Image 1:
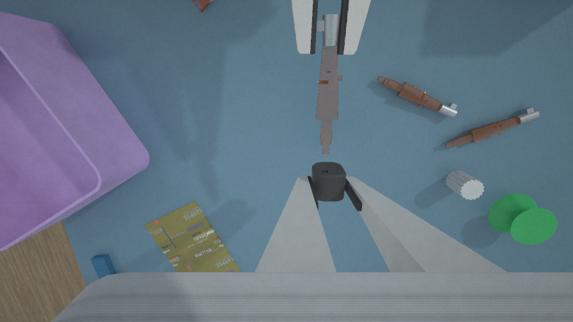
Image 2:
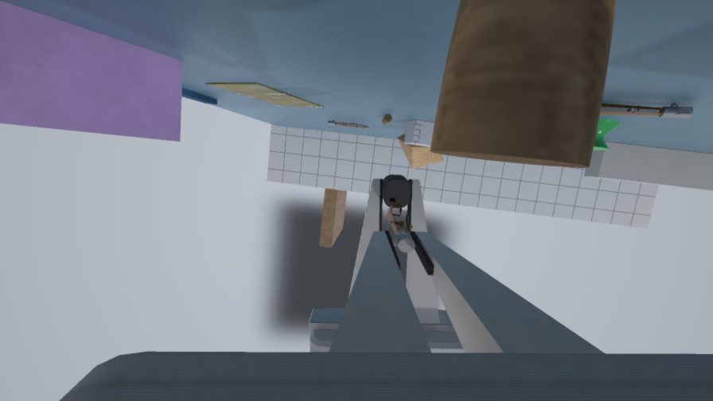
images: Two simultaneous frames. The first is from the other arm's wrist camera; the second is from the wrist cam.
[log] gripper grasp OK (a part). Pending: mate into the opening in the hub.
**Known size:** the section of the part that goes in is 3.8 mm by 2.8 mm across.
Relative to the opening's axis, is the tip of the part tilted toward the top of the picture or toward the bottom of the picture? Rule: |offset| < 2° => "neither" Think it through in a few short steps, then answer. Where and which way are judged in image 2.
Tip at (394, 203)
50 mm back along its center line: (402, 232)
If it were straight, that would be at (405, 227)
The difference has a component of 5.1 px toward the bottom of the picture
At about 1.89 px/mm, that's 5.1 / 1.89 = 2.7 mm
Its back end leans asin(2.7 / 50) = 3° that way, so its tip points toward the top of the picture
So: up
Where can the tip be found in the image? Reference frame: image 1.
(325, 153)
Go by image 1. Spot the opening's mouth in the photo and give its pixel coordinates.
(324, 171)
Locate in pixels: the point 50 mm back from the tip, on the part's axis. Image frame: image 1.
(329, 54)
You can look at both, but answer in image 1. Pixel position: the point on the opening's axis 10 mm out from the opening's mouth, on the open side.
(325, 154)
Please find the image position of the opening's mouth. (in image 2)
(392, 199)
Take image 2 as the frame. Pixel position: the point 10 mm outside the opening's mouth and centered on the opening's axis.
(394, 203)
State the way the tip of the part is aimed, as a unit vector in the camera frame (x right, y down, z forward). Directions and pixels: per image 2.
[0.03, -0.28, 0.96]
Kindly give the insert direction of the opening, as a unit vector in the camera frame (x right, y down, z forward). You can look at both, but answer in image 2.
[0.00, -0.23, 0.97]
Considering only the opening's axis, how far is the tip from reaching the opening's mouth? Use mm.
10.8 mm
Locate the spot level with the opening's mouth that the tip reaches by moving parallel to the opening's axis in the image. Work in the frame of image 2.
(392, 200)
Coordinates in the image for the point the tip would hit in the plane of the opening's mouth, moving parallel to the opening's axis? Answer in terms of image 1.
(324, 171)
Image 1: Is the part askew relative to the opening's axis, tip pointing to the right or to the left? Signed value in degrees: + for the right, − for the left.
1
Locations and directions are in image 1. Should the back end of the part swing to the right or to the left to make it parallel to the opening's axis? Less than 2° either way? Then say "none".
none
